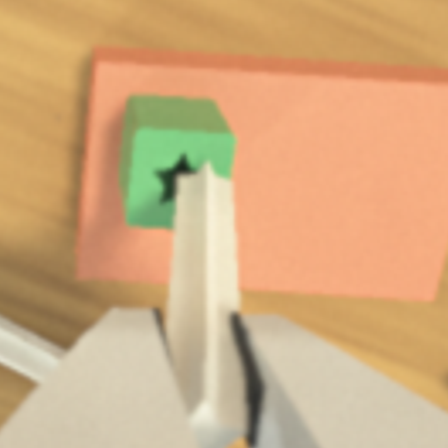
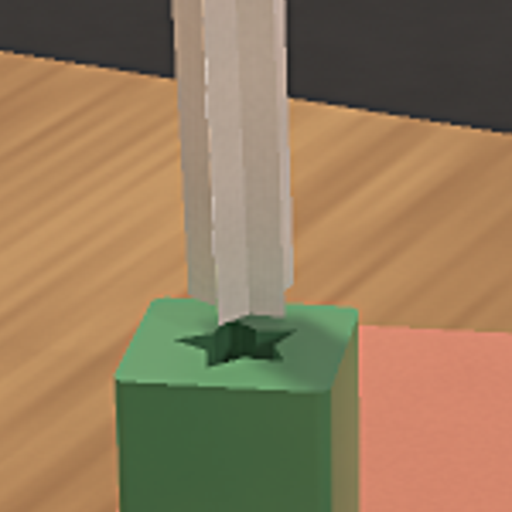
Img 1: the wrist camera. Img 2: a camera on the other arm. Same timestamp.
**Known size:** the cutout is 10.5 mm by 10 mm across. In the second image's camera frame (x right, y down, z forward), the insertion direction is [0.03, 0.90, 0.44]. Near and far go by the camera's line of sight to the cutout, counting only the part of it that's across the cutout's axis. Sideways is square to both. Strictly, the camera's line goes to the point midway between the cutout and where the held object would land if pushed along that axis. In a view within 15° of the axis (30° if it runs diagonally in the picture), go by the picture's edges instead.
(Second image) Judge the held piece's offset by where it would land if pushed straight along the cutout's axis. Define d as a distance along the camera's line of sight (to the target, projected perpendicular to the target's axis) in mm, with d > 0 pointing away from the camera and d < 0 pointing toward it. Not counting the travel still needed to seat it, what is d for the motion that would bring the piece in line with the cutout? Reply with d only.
-3.9

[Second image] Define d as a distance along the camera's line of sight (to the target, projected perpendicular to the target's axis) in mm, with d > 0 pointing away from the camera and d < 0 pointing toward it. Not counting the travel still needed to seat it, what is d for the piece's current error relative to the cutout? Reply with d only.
3.9

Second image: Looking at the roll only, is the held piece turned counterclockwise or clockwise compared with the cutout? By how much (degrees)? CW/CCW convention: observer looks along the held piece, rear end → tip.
Counterclockwise, 1°

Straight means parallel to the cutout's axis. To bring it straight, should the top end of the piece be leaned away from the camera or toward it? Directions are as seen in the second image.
Lean it 8 degrees away from the camera.

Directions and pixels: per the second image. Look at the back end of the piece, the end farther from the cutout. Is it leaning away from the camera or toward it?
Toward it
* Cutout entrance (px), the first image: (180, 181)
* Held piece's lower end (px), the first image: (204, 187)
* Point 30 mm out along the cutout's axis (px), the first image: (202, 246)
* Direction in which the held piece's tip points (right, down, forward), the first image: [0.17, -0.42, 0.89]
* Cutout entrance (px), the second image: (238, 343)
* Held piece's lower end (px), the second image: (244, 298)
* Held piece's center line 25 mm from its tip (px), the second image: (232, 33)
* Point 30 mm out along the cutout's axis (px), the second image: (230, 2)
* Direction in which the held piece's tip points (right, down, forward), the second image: [0.04, 0.83, 0.56]
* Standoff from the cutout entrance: 2.4 mm
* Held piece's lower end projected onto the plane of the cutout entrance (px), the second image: (244, 324)
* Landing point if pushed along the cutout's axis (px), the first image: (202, 182)

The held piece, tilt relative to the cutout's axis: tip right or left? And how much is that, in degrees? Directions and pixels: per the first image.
Right, 7°

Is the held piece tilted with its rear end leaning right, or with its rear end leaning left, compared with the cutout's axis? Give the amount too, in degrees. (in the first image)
Left, 7°

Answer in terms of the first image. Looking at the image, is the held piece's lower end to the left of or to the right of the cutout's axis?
Right

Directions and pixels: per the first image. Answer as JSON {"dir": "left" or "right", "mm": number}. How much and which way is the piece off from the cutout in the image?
{"dir": "right", "mm": 3.6}
